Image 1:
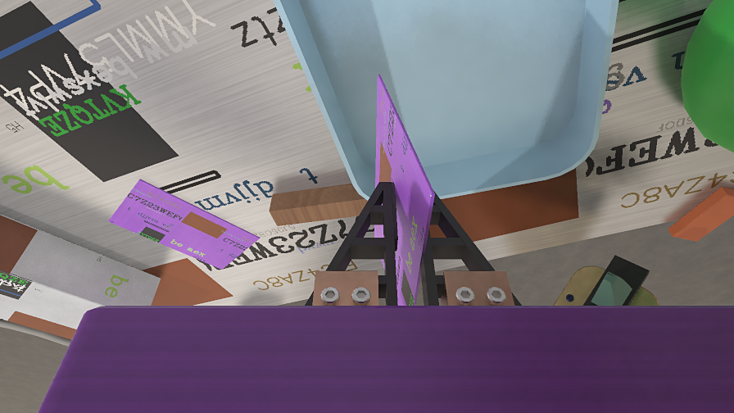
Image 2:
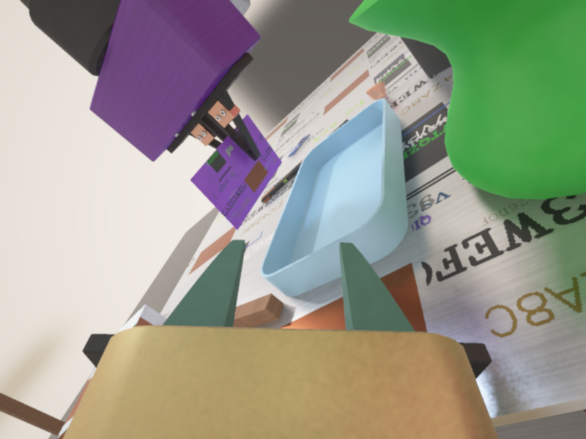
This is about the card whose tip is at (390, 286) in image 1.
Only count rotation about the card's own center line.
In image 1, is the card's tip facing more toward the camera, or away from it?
Away
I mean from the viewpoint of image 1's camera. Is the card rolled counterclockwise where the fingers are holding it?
Yes
